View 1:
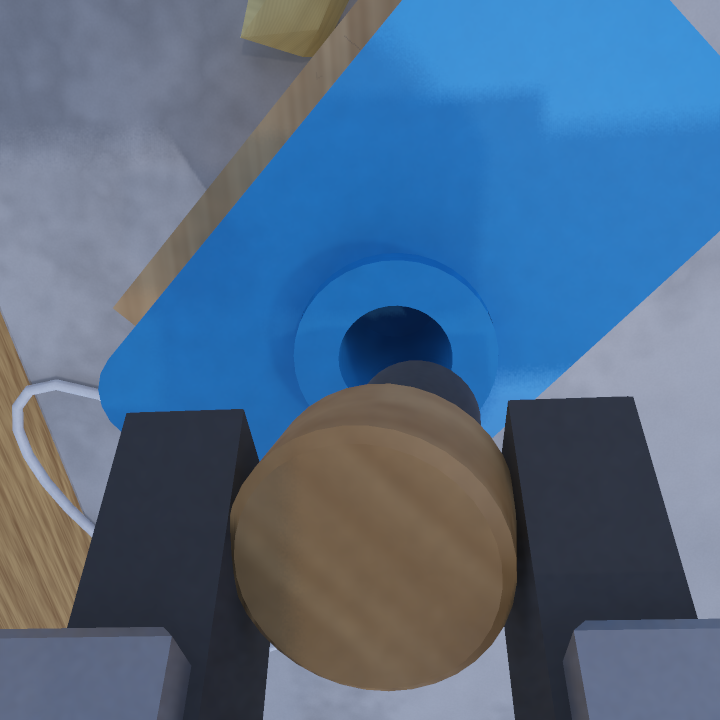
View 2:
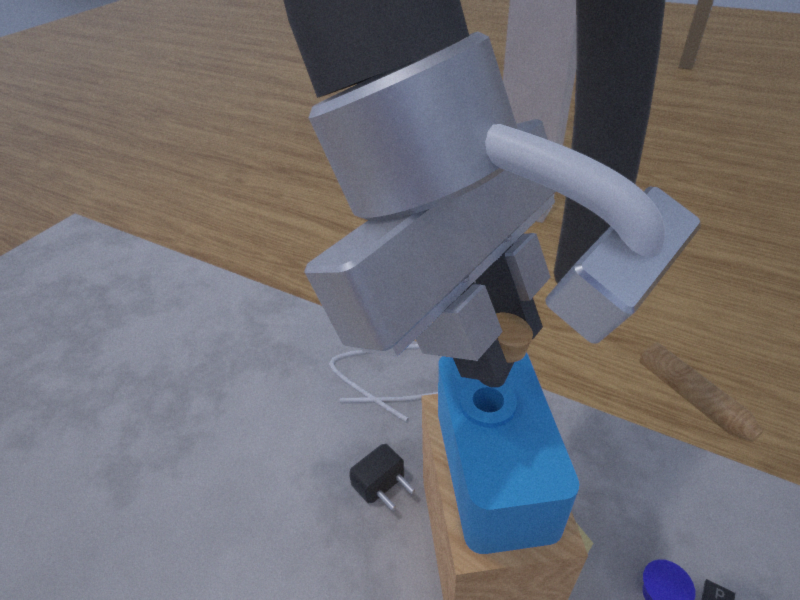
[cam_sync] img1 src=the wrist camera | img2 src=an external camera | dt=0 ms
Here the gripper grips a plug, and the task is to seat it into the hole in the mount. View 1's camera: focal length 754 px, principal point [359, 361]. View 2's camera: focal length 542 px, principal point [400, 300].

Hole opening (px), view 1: [395, 360]
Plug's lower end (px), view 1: [418, 420]
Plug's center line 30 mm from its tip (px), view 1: [371, 550]
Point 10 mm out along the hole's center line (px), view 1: [395, 388]
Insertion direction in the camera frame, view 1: [0.04, -0.37, 0.93]
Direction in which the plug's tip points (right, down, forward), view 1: [0.19, -0.26, 0.95]
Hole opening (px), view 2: [488, 399]
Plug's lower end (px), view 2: [491, 376]
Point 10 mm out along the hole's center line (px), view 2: [489, 387]
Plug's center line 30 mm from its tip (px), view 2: [507, 332]
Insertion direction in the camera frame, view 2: [0.04, 0.74, 0.67]
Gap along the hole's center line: 22.2 mm
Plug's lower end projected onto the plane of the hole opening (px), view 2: [487, 404]
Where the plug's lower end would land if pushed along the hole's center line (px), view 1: [413, 350]

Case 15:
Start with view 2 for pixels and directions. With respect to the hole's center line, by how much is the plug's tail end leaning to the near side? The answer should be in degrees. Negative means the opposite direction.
-4

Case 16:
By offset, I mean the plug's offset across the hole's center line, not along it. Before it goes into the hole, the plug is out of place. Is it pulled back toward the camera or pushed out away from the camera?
Pulled back

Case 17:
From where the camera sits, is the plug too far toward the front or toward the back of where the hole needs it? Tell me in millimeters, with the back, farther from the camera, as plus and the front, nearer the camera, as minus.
-3.0 mm
